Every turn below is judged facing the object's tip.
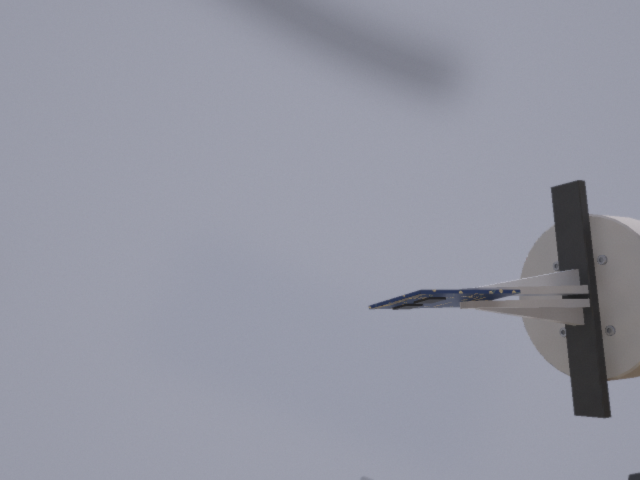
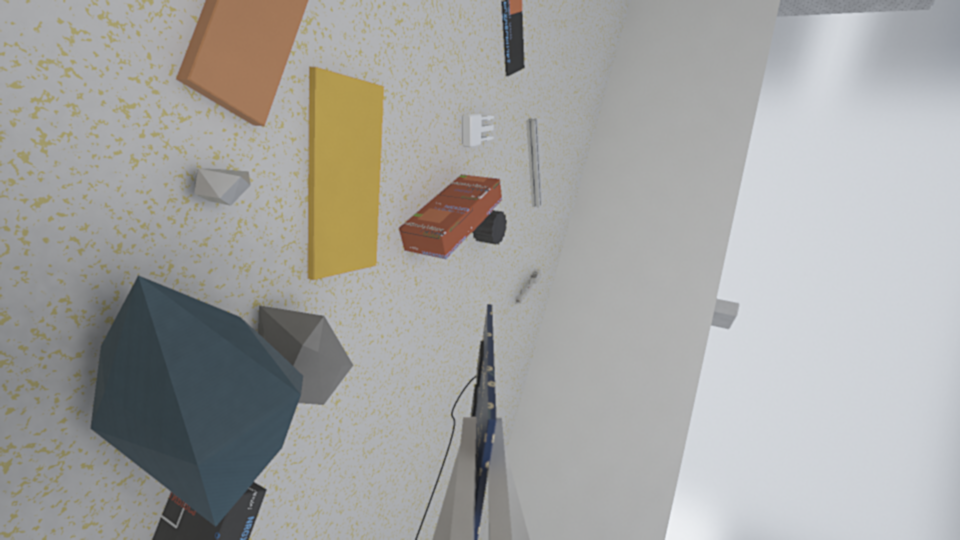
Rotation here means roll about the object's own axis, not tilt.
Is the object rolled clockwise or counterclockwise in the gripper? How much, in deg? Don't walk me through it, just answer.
7° counterclockwise
